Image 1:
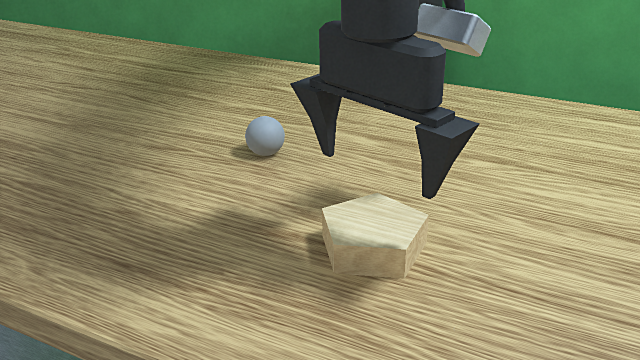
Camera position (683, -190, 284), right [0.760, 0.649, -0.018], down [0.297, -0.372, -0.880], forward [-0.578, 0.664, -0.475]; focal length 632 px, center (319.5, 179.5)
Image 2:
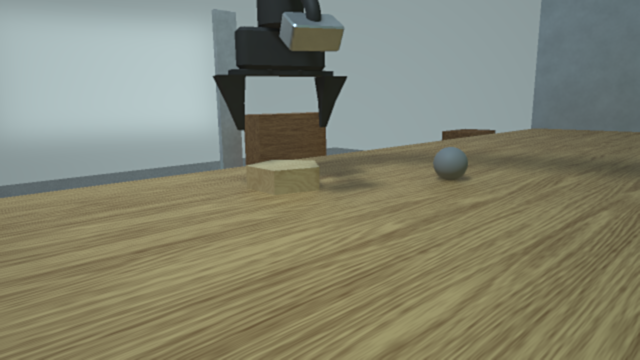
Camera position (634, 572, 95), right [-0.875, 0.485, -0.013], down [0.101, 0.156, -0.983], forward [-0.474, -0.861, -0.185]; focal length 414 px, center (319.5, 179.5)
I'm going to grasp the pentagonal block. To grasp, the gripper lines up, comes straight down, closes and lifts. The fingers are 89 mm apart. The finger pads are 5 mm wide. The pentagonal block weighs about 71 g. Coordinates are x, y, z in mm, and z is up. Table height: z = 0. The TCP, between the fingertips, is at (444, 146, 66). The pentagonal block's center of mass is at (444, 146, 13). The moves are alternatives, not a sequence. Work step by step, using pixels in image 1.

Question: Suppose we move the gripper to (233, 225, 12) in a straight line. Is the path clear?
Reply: Path of the gripper's tip: (375, 174) to (255, 133)
Height above the table: 66 mm to 12 mm
After 144 mm, a finger hits the ball at (257, 129).
Answer: No

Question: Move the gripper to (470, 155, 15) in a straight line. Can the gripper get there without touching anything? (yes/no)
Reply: Path of the gripper's tip: (375, 174) to (408, 239)
Height above the table: 66 mm to 15 mm
After 46 mm, a finger hits the pentagonal block at (359, 204).
Answer: no

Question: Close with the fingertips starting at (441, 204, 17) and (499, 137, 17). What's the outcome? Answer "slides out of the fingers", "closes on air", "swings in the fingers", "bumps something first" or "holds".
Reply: Open fingertips: (411, 199) and (428, 262)
Their height above the table: 17 mm
Way in: clear.
The fingers overlap it by 9 mm from their tips.
They meet a corner or a slope.
That's too steep for friction to hold.
Answer: slides out of the fingers

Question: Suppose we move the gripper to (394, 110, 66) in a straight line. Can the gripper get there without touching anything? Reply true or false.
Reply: Path of the gripper's tip: (375, 174) to (291, 172)
Height above the table: 66 mm to 66 mm
Nothing is in the way.
Answer: true

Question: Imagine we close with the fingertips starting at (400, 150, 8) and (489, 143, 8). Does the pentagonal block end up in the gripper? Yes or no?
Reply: Open fingertips: (332, 219) and (419, 263)
Their height above the table: 8 mm
Way in: clear.
The fingers overlap it by 18 mm from their tips.
Width at the pads: 77 mm
Once gripped, the pads press on it about 20° from head-on.
Weight: about 71 g
Center of mass: (373, 234), 1 mm horizontally from the middle of where it's gripped
The pads can hold that.
Answer: Yes

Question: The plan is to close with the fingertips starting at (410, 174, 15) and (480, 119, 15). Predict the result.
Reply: Open fingertips: (359, 204) and (390, 266)
Their height above the table: 15 mm
Way in: clear.
The fingers overlap it by 11 mm from their tips.
Width at the pads: 77 mm
Once gripped, the pads press on it about 20° from head-on.
Weight: about 71 g
Center of mass: (373, 234), 1 mm horizontally from the middle of where it's gripped
The pads can hold that.
Answer: It's held firmly, and lifts cleanly.
